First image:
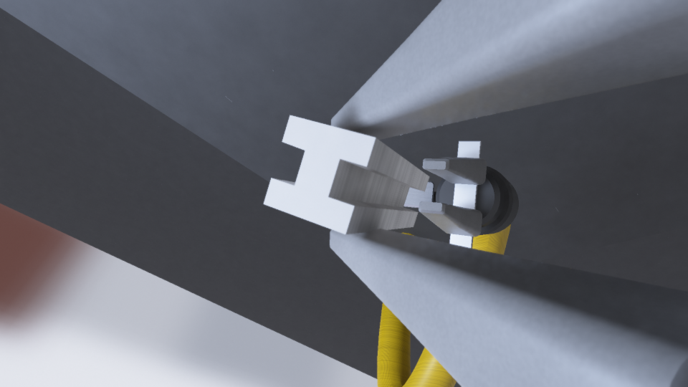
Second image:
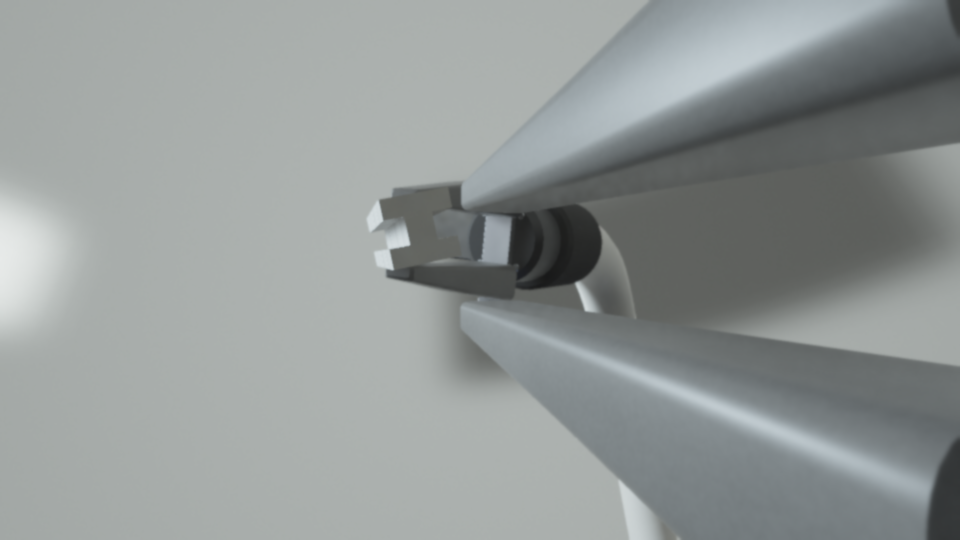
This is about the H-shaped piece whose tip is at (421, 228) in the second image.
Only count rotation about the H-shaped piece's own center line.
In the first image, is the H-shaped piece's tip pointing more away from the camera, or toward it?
Away
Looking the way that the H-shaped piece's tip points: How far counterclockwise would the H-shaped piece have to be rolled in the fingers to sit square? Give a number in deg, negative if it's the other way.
16
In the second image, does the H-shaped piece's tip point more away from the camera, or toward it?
Toward
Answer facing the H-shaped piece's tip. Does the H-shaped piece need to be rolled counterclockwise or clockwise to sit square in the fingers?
Clockwise
